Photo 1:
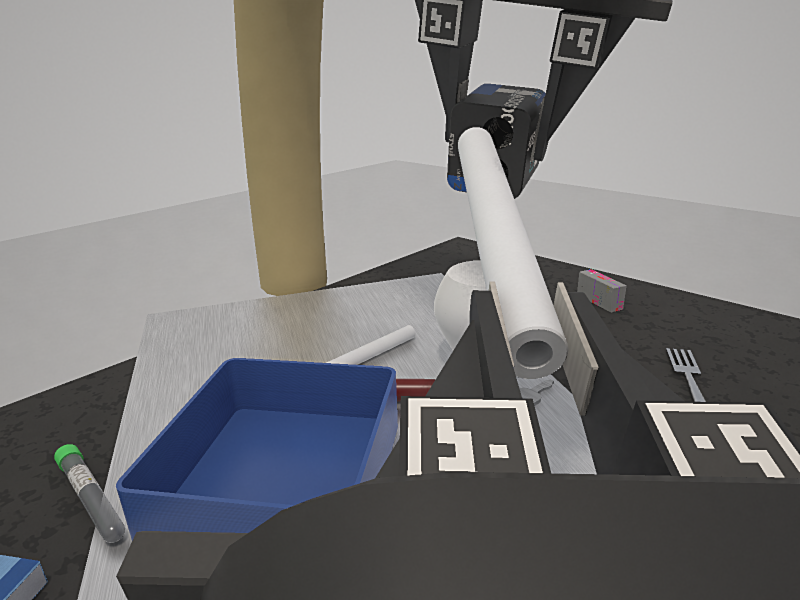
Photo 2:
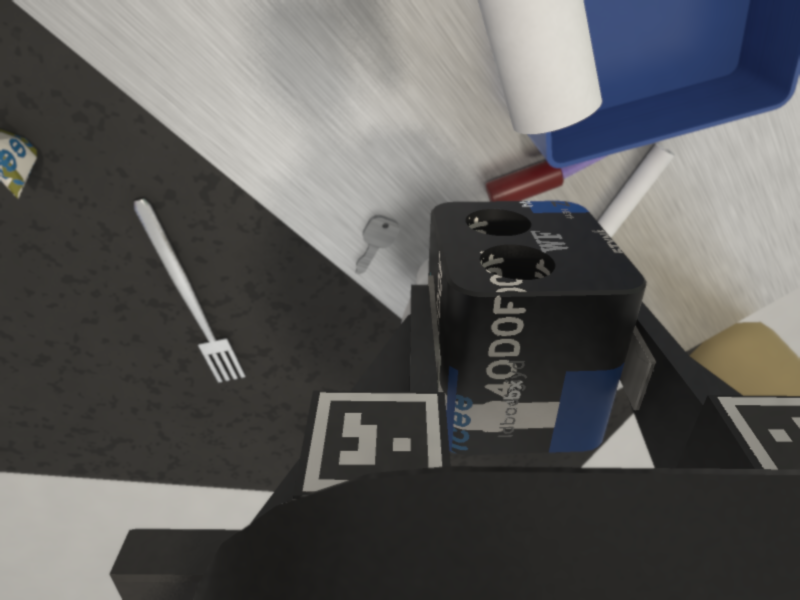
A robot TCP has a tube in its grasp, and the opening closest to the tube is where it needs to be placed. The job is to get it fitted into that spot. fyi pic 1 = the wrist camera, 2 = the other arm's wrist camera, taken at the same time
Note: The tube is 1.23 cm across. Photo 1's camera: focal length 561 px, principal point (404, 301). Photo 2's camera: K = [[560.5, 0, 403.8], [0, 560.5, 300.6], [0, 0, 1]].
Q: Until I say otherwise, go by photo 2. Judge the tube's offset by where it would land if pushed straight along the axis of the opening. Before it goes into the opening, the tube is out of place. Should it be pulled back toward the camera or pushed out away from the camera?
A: Pushed out
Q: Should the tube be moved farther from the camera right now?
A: Yes
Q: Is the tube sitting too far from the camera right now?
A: No
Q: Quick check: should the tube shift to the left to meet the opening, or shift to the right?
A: It should shift to the left.
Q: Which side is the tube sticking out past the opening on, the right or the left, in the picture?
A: right
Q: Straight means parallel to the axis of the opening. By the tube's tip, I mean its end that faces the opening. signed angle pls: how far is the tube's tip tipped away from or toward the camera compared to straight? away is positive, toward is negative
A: +6.9°
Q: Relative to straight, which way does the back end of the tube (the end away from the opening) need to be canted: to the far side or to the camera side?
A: Far side
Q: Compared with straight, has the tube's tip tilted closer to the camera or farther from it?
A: Farther from the camera.
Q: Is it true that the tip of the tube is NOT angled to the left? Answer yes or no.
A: yes
